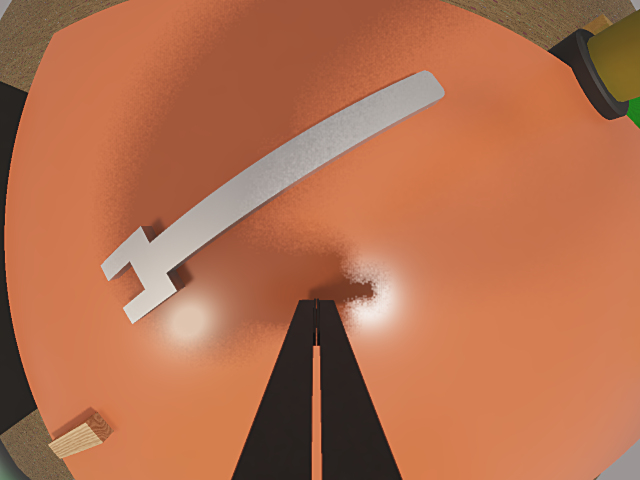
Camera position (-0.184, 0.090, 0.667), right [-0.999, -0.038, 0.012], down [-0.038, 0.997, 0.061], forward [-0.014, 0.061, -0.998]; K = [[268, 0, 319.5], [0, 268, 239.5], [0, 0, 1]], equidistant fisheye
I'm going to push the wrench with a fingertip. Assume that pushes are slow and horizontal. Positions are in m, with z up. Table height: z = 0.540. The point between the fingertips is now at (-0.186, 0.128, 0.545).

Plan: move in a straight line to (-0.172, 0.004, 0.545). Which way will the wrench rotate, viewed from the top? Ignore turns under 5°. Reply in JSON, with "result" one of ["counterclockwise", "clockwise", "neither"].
{"result": "counterclockwise"}

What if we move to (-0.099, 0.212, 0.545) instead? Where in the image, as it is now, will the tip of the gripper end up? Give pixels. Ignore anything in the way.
(175, 414)

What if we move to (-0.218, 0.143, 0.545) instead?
(380, 333)

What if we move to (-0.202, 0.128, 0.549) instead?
(352, 308)
